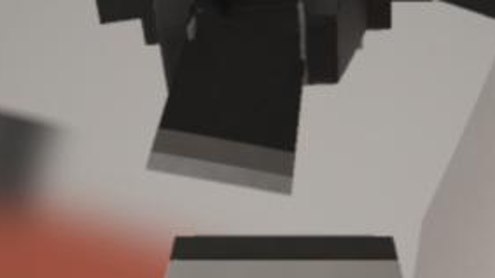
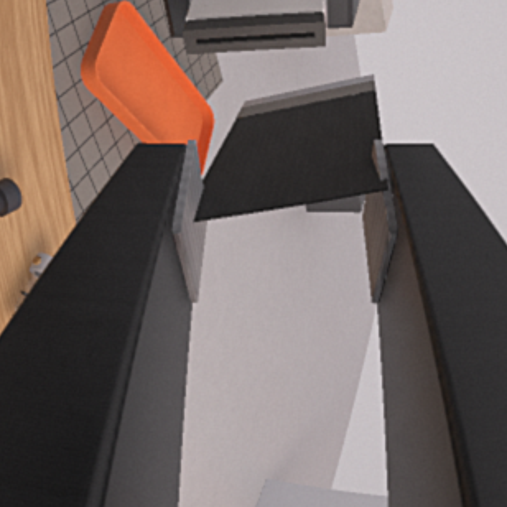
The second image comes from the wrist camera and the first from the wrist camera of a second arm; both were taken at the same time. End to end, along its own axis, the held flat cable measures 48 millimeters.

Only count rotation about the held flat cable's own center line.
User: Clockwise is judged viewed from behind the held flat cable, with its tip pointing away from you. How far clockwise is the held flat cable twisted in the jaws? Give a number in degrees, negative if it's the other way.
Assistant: -14.6
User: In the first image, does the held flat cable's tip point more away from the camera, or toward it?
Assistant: Toward
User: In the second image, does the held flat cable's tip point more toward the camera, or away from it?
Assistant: Away
